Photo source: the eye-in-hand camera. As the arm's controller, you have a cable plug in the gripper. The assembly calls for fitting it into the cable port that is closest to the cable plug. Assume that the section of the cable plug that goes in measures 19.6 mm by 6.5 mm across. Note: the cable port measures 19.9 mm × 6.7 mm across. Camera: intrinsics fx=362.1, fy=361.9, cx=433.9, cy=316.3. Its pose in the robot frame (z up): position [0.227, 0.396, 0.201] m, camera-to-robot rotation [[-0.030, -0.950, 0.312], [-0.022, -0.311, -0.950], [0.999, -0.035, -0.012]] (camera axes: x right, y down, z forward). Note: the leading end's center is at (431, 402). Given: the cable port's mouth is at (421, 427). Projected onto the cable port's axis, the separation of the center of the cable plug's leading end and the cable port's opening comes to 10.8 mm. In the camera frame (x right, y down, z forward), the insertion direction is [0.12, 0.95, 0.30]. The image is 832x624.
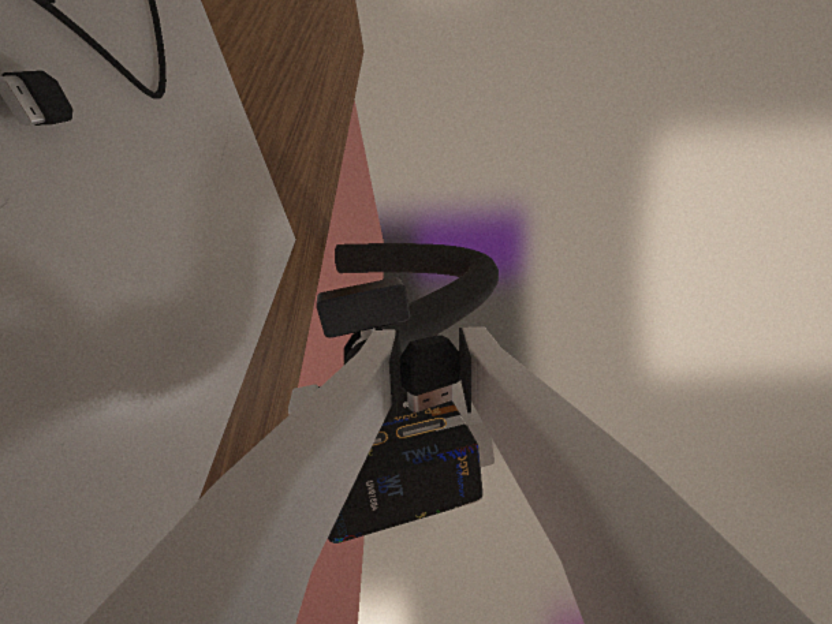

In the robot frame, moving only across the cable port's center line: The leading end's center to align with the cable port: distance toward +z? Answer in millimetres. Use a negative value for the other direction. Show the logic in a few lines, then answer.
Move to the right ≈ -5.4 mm, along [0.12, -0.04, 0.99]
Move away from the viewer ≈ 0.1 mm, along [0.57, -0.81, -0.10]
z: -5.4 × 0.99 + 0.1 × -0.1 = -5.4 mm
So: -5.4
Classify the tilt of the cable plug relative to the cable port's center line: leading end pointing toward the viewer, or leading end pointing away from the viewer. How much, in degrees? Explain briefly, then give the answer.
Leading end at (431, 402)
20 mm back along its center line: (430, 356)
If it were straight, that would be at (425, 357)
The difference has a component of 0.2 px away from the viewer
At about 1.04 px/mm, that's 0.2 / 1.04 = 0.2 mm
Its back end leans asin(0.2 / 20) = 1° that way, so its leading end points toward the viewer
So: 1 degree toward
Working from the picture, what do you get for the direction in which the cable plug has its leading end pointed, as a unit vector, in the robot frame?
[-0.82, -0.57, -0.01]
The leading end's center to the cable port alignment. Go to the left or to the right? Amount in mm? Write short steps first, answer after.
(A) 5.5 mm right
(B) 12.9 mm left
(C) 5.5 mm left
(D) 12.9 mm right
Leading end at (431, 402), cable port at (421, 427)
Gap along the axis ≈ 10.8 mm
Pushed straight in, it lands at (434, 425)
Its miss has a component of 13.3 px to the right
Scale that way ≈ 2.44 px/mm
Offset = 13.3 / 2.44 = 5.5 mm
So: C
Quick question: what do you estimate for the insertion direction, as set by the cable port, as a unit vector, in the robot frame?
[-0.81, -0.58, 0.08]
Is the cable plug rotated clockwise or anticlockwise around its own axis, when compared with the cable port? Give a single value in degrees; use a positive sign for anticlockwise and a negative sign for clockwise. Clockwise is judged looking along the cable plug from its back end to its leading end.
18
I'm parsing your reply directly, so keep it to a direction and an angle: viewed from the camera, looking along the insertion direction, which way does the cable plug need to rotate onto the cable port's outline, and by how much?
clockwise 18°
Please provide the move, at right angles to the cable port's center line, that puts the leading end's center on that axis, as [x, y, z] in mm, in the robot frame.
[-0.6, 0.1, -5.4]
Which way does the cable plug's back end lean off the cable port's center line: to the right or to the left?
right
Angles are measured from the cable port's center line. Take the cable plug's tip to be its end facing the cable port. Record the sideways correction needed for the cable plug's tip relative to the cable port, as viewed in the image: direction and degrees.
Right, 5°
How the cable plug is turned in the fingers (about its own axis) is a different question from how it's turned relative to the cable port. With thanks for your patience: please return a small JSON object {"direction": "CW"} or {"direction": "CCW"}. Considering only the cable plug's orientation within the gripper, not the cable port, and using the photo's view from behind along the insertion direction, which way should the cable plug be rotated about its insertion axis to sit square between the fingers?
{"direction": "CW"}
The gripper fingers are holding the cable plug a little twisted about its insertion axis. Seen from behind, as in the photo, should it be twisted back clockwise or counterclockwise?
Clockwise
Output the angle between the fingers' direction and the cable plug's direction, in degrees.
90
